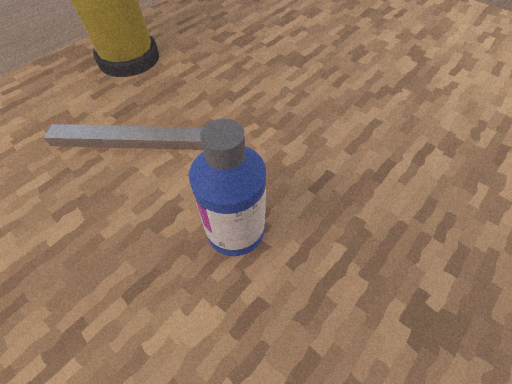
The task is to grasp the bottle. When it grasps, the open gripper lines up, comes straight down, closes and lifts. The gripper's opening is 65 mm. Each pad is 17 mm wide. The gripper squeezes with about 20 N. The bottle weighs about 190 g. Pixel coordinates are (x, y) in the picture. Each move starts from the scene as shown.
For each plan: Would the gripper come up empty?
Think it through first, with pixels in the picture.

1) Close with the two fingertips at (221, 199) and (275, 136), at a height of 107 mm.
Way in: clear.
The fingers overlap it by 23 mm from their tips.
They meet a corner or a slope.
That's too steep for friction to hold.
Answer: Yes

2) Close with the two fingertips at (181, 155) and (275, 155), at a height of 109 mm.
Way in: clear.
The fingers overlap it by 21 mm from their tips.
Width at the pads: 27 mm
Once gripped, the pads press on it head-on.
Weight: about 190 g
Center of mass: (231, 198), 1 mm horizontally from the middle of where it's gripped
The pads can hold that.
Answer: No

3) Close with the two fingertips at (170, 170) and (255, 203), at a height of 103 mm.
Way in: clear.
The fingers overlap it by 6 mm from their tips.
They meet a corner or a slope.
That's too steep for friction to hold.
Answer: Yes

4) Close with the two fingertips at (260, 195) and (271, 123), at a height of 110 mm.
Way in: clear.
Between the pads: nothing. They close 6 mm to the side of it.
Answer: Yes

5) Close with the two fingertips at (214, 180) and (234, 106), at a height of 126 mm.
Way in: clear.
The fingers overlap it by 4 mm from their tips.
Width at the pads: 27 mm
Once gripped, the pads press on it head-on.
Weight: about 190 g
Center of mass: (231, 198), 2 mm horizontally from the middle of where it's gripped
The pads can hold that.
Answer: No
